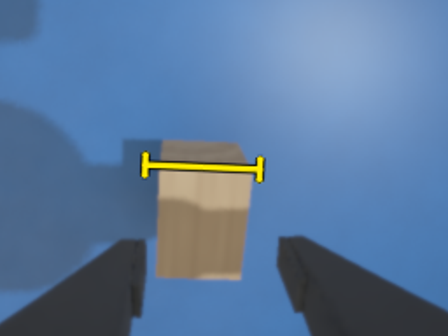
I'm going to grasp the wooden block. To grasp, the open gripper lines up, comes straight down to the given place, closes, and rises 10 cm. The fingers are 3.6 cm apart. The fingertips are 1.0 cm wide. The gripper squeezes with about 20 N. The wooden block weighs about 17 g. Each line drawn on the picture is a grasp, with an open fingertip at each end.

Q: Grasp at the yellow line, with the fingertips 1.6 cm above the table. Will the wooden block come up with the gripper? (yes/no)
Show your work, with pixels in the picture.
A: Open fingertips: (145, 164) and (259, 169)
Way in: clear.
The fingers overlap it by 1.6 cm from their tips.
Width at the pads: 2.5 cm
Once gripped, the pads press on it head-on.
Weight: about 17 g
Center of mass: (199, 206), 1.5 cm horizontally from the middle of where it's gripped
The pads can hold that.
Answer: yes
